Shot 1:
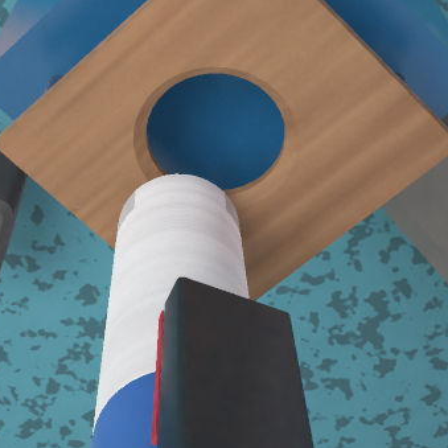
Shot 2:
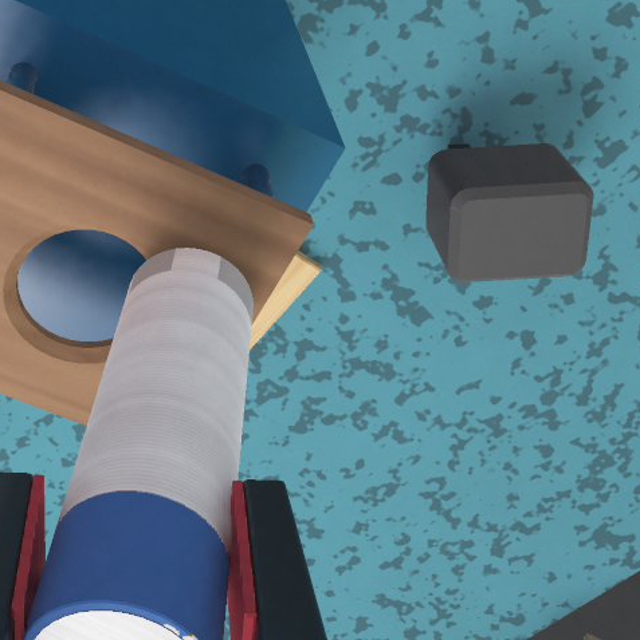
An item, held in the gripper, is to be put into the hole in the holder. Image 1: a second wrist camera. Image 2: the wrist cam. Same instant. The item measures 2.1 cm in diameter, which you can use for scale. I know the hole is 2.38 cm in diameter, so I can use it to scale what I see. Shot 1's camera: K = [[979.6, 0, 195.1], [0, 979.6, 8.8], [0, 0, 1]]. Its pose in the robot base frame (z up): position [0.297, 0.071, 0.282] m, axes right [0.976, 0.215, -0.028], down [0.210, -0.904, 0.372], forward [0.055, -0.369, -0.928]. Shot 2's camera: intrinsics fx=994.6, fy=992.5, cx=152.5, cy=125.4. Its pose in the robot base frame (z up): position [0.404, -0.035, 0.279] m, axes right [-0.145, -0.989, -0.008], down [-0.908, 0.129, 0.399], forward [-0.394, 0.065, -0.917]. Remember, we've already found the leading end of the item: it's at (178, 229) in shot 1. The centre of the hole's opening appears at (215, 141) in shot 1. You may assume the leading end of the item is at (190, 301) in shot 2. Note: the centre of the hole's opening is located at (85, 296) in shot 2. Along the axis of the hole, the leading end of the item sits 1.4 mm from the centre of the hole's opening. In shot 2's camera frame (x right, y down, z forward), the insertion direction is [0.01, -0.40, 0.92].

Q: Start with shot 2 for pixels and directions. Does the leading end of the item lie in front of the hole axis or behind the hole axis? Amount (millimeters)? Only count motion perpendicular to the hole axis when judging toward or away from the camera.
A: In front, 0.7 mm
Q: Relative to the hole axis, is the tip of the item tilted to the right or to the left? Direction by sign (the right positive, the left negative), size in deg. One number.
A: +8
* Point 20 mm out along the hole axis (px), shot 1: (214, 208)
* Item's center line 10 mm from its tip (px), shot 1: (178, 257)
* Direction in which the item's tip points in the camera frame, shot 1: [-0.02, -0.25, 0.97]
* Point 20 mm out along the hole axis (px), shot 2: (75, 370)
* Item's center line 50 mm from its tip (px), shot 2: (145, 529)
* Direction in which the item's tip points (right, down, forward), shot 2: [0.14, -0.39, 0.91]
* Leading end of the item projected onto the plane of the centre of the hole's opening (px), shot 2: (190, 296)
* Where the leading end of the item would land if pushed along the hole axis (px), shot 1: (179, 224)
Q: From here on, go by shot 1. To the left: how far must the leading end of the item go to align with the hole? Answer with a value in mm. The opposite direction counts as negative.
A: -5.5
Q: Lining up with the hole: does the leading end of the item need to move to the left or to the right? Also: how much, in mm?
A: Right, 5.5 mm
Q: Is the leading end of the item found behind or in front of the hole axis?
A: Behind
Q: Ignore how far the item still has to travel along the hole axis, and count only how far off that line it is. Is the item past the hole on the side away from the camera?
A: Yes
